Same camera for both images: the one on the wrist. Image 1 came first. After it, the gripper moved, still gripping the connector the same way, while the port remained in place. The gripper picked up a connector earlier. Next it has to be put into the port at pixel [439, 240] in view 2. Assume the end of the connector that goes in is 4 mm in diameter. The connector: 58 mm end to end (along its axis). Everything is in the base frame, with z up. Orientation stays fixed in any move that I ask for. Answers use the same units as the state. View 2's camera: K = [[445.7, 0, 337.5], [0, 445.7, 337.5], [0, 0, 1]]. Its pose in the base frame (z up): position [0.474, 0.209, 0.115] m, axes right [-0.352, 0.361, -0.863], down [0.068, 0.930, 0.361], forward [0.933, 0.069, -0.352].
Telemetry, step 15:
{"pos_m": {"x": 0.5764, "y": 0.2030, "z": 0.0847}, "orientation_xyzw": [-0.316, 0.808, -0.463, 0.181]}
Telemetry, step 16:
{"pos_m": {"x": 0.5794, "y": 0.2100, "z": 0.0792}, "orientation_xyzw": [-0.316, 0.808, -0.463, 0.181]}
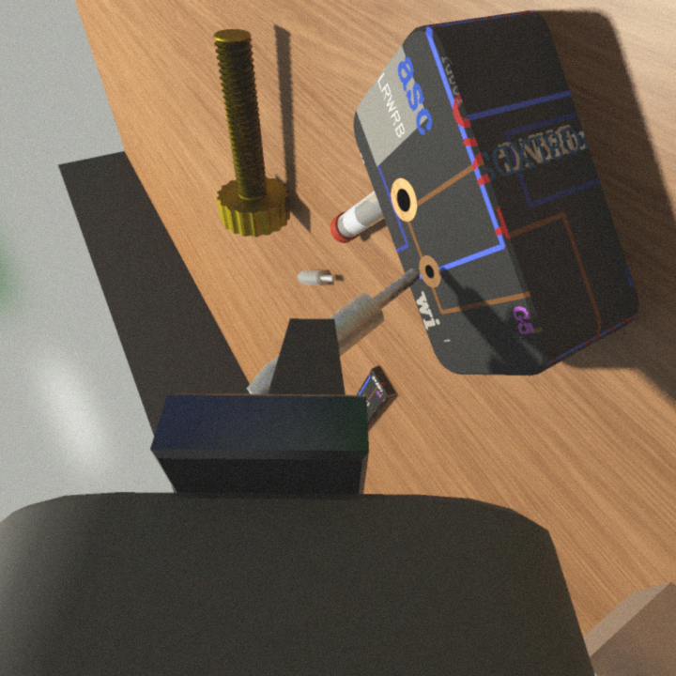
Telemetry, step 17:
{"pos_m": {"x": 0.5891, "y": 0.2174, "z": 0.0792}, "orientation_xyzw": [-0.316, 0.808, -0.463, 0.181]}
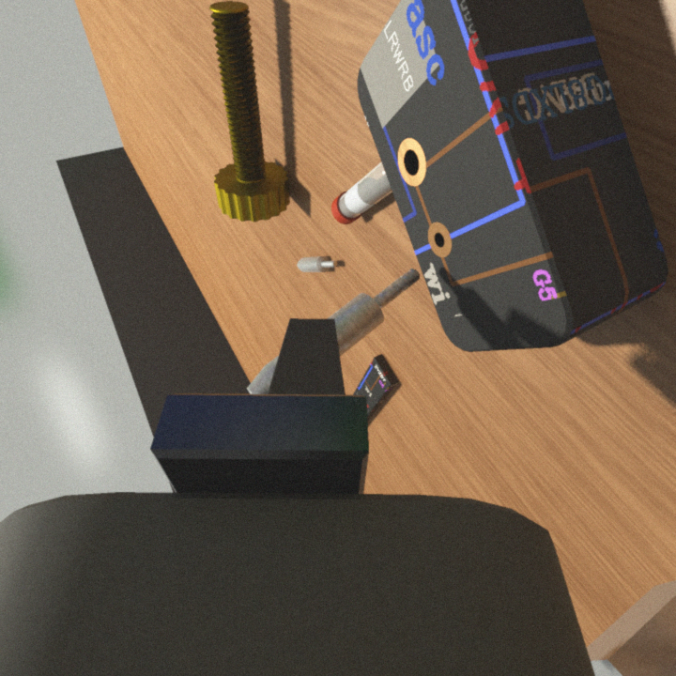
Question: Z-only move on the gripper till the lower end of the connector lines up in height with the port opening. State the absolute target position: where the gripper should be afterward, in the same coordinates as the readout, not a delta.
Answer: {"x": 0.5891, "y": 0.2174, "z": 0.0724}
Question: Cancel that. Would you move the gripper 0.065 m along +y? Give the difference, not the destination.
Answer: {"x": 0.0000, "y": 0.0650, "z": 0.0000}
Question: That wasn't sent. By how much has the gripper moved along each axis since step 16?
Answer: {"x": 0.0097, "y": 0.0074, "z": 0.0000}
